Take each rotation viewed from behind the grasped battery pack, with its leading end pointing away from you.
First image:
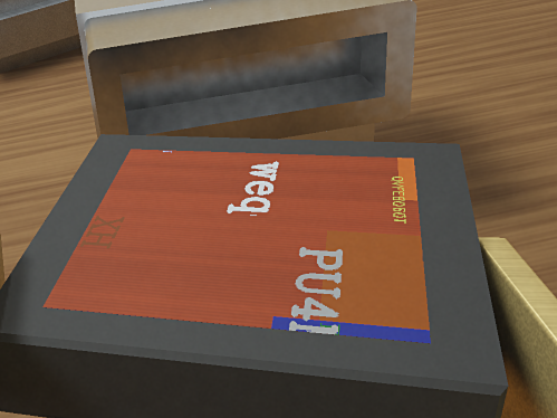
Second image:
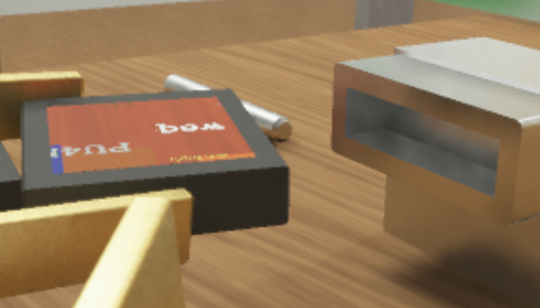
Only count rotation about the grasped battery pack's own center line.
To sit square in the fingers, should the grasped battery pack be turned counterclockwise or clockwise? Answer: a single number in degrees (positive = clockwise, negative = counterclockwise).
6.8
